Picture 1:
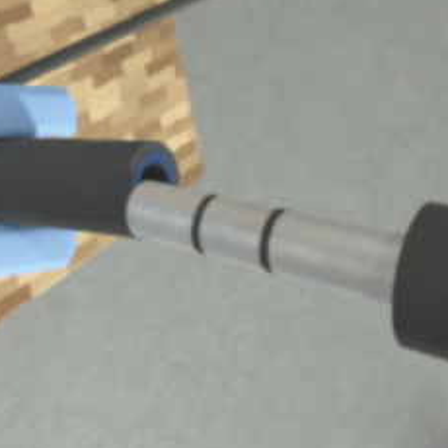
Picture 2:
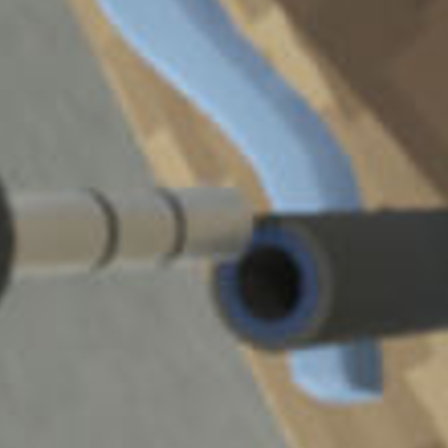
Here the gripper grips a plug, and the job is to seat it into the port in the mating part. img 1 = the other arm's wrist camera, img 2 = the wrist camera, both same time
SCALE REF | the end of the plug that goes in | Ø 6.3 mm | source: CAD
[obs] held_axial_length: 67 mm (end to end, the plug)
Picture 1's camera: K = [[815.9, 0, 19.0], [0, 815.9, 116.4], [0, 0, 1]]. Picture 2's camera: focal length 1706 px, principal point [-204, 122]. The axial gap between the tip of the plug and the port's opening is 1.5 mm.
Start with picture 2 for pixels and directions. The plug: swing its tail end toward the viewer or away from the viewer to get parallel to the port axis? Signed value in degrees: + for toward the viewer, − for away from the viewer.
+7
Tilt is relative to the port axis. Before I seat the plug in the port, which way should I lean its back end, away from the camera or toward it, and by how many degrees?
Toward the camera, by 7 degrees.
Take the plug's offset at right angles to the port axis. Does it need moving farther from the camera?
No.
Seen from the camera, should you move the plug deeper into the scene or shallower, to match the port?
Shallower
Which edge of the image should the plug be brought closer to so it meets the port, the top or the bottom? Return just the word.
bottom
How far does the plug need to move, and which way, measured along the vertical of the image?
5.2 mm toward the bottom
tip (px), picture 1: [137, 207]
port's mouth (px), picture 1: [153, 190]
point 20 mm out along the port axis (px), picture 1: [320, 202]
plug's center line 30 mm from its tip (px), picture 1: [419, 274]
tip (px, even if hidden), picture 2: [231, 222]
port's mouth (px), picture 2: [268, 283]
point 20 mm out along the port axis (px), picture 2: [119, 295]
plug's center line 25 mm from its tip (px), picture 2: [7, 234]
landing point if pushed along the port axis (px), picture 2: [241, 222]
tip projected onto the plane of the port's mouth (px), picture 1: [126, 206]
